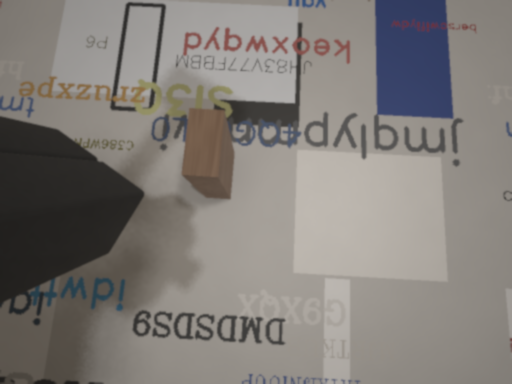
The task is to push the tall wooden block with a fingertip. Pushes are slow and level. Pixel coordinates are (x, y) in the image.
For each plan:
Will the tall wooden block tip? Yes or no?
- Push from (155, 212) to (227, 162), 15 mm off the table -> No
